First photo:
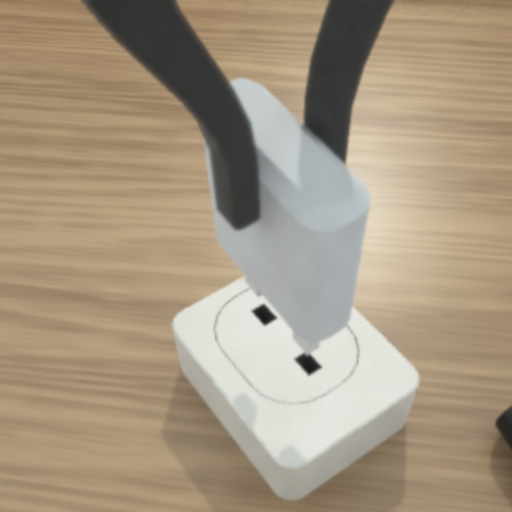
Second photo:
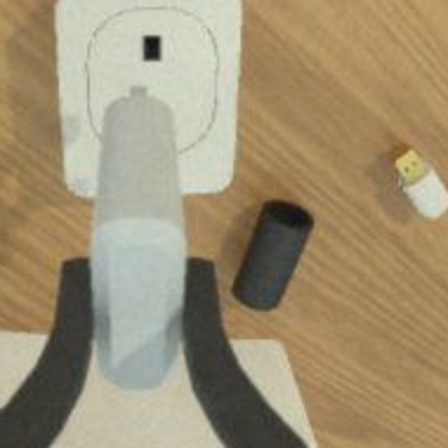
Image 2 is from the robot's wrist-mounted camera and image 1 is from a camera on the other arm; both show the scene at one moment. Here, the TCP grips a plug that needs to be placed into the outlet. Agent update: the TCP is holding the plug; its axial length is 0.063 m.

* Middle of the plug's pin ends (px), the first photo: (281, 314)
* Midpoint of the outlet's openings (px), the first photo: (285, 338)
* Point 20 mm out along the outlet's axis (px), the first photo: (286, 296)
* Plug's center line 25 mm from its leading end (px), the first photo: (281, 259)
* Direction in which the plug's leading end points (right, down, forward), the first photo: [0.03, 0.47, 0.88]
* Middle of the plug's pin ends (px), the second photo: (138, 135)
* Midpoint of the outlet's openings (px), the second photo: (152, 85)
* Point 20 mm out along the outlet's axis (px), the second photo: (158, 116)
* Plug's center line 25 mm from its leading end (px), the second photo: (138, 195)
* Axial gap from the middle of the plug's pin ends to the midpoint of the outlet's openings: 20.8 mm
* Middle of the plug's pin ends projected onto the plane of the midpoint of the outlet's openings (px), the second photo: (134, 102)
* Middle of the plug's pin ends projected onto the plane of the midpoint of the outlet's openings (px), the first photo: (281, 357)
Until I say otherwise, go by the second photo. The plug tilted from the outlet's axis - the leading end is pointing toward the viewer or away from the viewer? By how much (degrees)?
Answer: 4° toward
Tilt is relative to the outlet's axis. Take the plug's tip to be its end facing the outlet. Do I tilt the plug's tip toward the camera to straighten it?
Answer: No.
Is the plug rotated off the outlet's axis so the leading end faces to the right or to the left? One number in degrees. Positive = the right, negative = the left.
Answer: 4
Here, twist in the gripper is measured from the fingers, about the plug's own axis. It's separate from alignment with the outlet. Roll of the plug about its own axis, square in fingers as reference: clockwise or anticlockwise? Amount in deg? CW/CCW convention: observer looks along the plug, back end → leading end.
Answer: 0°
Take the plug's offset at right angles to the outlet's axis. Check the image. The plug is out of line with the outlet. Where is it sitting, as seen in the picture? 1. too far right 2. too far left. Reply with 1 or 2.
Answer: 2
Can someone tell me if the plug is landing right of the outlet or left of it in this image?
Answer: It's landing left of it.
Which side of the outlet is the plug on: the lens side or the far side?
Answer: the far side
